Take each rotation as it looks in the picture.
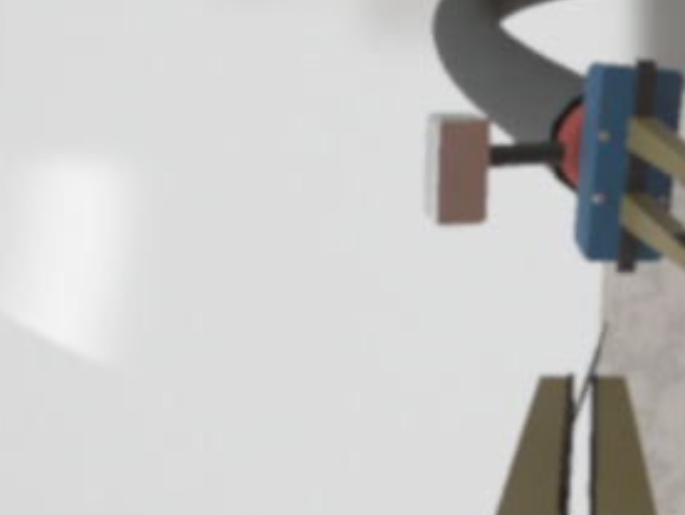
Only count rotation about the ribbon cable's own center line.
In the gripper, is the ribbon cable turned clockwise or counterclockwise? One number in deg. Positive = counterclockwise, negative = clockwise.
-18

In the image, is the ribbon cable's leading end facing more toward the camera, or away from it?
Away
